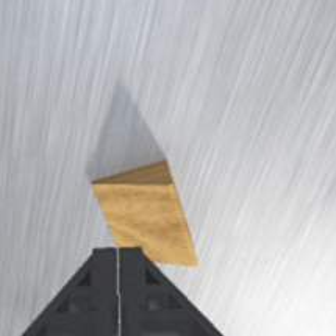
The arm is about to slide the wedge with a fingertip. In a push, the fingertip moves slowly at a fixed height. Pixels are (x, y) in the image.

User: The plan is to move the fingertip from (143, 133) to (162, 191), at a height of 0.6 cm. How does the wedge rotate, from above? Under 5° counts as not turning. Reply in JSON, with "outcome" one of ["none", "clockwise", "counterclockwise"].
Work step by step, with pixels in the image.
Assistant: In the image, it goes mostly down.
The center of mass is at (153, 216).
The push's line passes right of the center of mass.
Pushing down, right of the center of mass, turns it clockwise.
Answer: {"outcome": "clockwise"}
